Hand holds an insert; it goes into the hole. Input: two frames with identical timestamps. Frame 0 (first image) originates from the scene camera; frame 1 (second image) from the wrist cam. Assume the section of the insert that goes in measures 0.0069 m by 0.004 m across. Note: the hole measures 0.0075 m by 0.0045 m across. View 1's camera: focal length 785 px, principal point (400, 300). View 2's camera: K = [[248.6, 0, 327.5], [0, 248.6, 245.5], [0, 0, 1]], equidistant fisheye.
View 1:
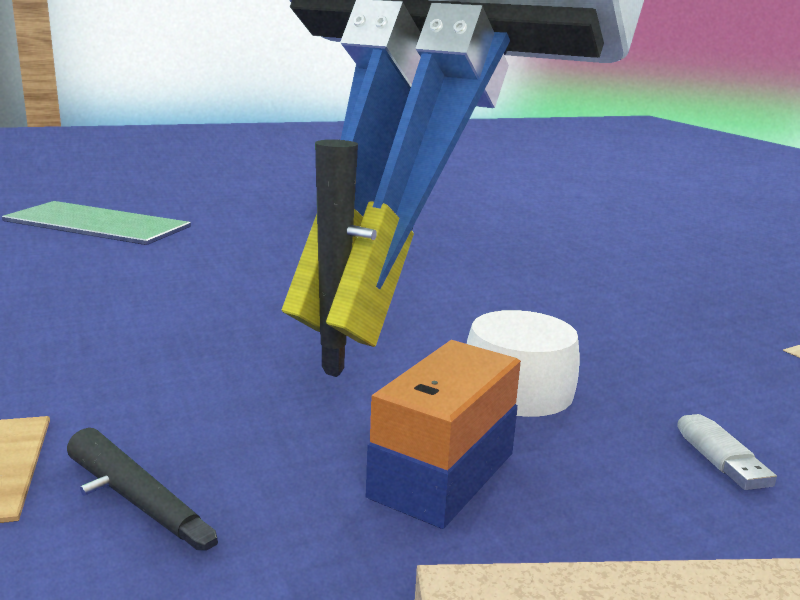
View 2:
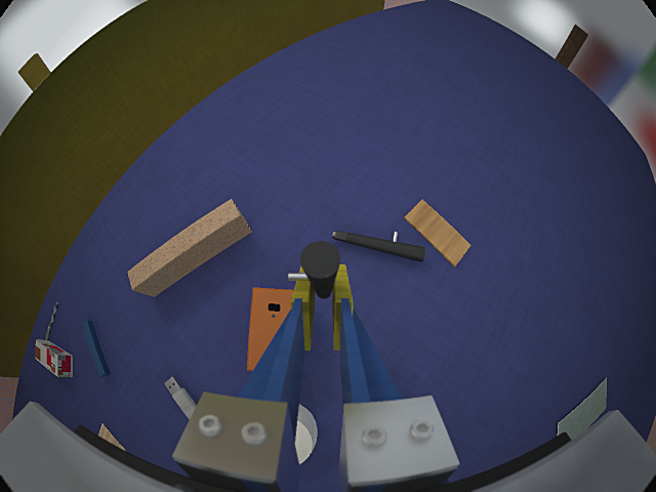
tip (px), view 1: (332, 374)
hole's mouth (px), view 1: (426, 389)
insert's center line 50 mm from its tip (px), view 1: (335, 220)
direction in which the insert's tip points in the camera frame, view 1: [-0.05, 0.93, 0.36]
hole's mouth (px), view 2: (274, 307)
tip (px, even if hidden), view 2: (324, 294)
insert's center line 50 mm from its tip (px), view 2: (322, 275)
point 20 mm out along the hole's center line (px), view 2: (265, 303)
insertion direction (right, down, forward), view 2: [0.00, 0.34, 0.94]
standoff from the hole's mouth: 0.0 cm
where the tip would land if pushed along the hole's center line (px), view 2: (324, 294)
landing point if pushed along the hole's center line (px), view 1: (332, 375)
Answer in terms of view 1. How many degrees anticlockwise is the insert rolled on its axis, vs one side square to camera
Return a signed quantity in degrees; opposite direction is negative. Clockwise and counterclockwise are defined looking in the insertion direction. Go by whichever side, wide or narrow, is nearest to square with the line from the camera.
-33
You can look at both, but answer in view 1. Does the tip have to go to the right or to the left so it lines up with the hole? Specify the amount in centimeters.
right, 2.9 cm
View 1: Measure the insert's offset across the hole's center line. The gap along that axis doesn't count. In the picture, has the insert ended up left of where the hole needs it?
Yes
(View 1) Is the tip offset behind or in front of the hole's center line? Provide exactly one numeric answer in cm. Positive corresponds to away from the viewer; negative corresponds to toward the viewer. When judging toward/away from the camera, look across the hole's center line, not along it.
0.7
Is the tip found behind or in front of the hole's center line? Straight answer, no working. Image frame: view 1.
behind
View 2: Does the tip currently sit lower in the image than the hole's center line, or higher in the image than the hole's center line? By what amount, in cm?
higher, 0.8 cm
